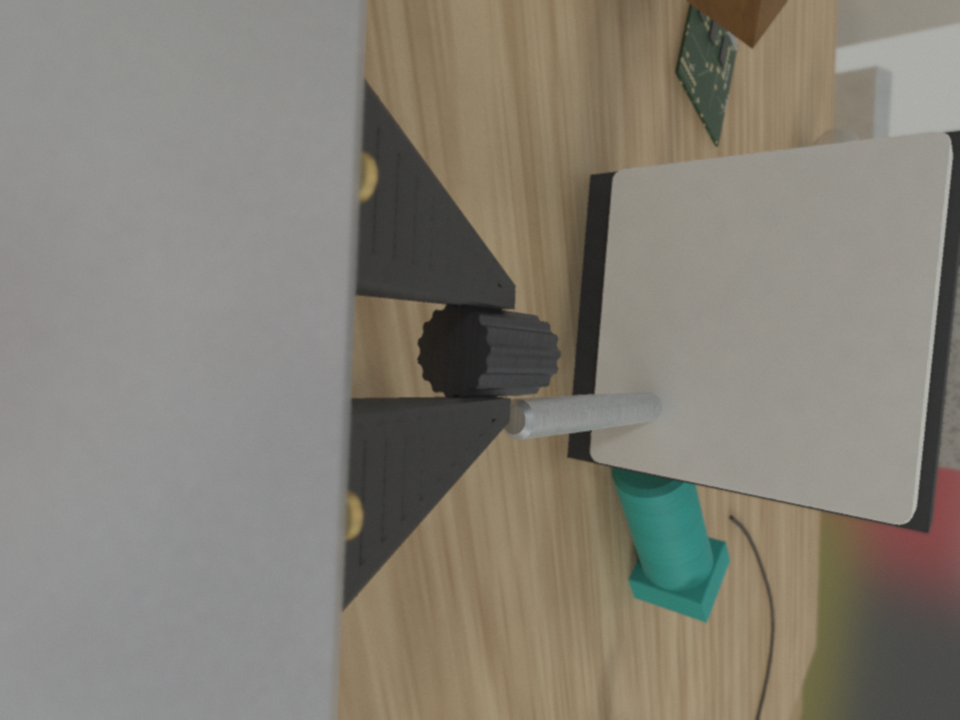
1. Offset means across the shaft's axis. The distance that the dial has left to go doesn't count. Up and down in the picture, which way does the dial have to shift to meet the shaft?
Down

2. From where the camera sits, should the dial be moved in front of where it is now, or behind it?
behind

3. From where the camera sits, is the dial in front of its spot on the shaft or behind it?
in front

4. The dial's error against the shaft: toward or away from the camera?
Toward

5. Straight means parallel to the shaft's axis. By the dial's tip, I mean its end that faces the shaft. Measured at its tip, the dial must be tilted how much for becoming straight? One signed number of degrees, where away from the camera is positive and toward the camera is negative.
-2.0°

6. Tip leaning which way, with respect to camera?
Away from the camera.

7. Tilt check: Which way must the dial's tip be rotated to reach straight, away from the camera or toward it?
The tip must be rotated 2.0° toward the camera.
